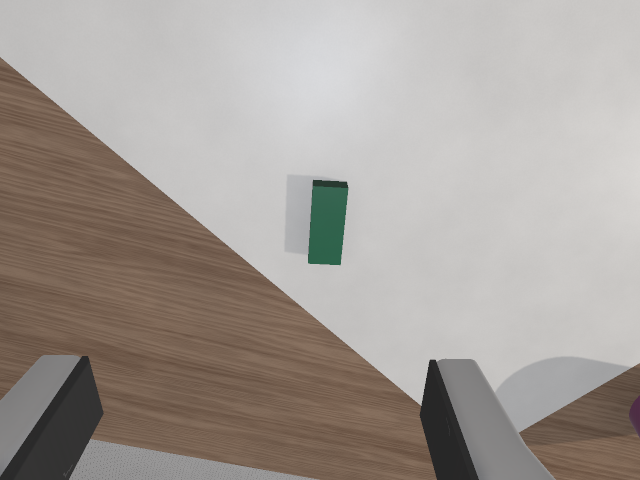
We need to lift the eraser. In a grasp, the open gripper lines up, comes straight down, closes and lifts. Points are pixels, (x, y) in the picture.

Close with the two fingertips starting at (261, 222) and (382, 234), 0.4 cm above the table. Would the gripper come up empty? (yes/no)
no
